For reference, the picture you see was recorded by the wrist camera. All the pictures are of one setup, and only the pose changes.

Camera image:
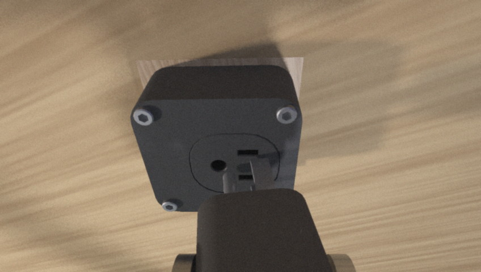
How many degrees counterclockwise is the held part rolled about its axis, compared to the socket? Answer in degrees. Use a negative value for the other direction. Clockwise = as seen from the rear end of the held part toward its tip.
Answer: 0
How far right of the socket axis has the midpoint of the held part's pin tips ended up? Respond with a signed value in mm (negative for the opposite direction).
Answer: 4

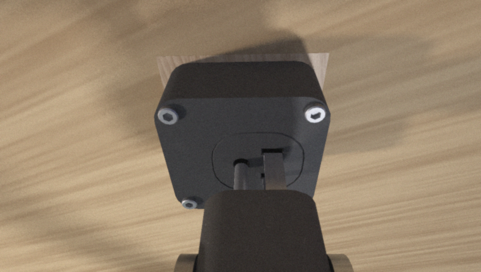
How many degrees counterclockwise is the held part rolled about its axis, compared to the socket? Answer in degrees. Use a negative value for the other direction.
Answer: 0
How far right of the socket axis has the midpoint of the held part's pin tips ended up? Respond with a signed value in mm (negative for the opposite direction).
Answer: 0

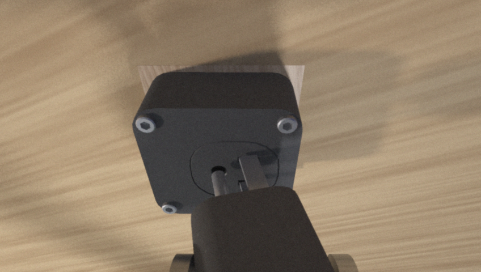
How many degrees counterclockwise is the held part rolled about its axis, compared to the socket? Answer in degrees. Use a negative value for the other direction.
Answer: 0
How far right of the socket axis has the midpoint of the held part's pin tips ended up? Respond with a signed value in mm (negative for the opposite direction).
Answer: 0

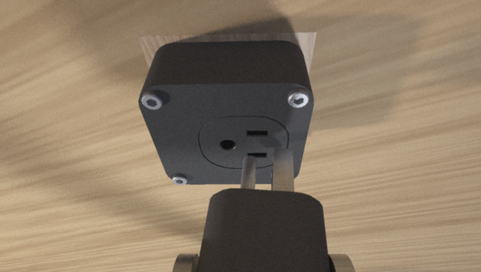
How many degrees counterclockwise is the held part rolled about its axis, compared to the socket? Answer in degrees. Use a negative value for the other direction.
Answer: 0
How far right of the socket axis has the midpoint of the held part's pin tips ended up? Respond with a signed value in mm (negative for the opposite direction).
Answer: 8
